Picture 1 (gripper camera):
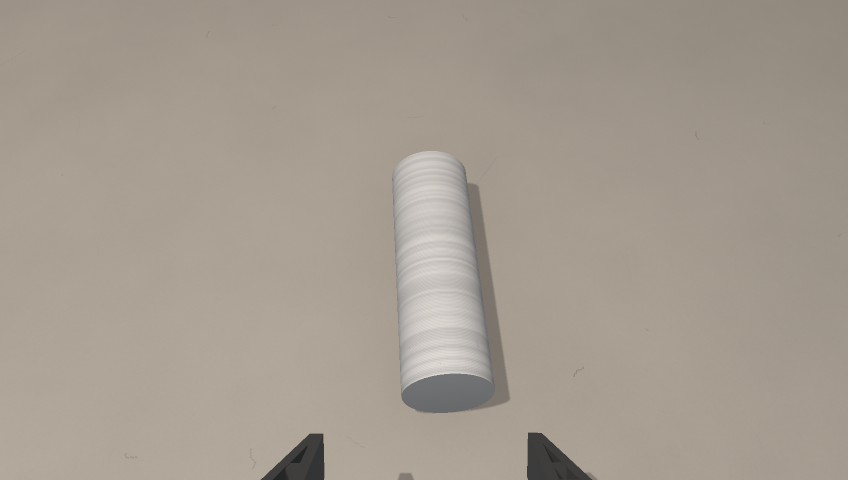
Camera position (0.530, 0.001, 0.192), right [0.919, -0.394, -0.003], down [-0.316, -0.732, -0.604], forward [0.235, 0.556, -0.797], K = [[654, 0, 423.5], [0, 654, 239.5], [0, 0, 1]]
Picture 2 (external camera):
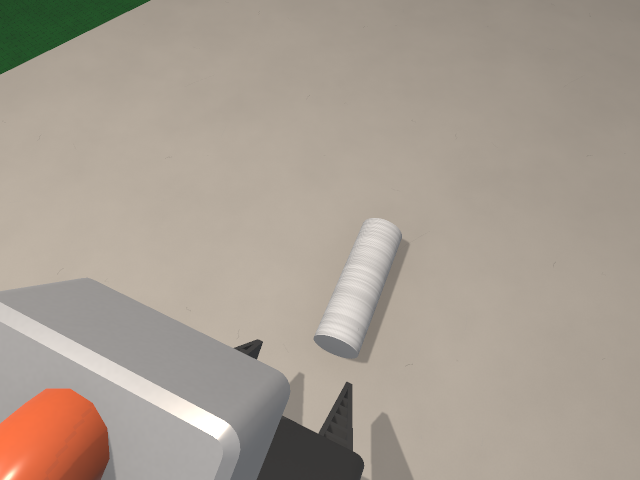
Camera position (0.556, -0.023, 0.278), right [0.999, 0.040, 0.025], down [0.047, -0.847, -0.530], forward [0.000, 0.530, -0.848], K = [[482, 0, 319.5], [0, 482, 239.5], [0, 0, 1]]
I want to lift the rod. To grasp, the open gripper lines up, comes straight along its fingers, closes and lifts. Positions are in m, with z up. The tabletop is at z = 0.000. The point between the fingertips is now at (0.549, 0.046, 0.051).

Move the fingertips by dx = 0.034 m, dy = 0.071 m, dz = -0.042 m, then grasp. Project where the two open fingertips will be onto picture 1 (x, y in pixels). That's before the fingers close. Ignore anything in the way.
(371, 267) and (500, 267)

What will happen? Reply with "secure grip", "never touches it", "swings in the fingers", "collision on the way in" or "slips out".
secure grip

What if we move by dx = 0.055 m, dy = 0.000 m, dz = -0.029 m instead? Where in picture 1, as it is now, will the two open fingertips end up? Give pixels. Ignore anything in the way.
(532, 411) and (694, 410)

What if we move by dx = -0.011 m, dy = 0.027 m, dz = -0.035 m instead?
(271, 424) and (429, 423)

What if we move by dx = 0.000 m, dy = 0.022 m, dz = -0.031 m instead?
(313, 421) and (474, 420)

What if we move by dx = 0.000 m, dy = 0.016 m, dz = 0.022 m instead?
(285, 343) and (501, 342)
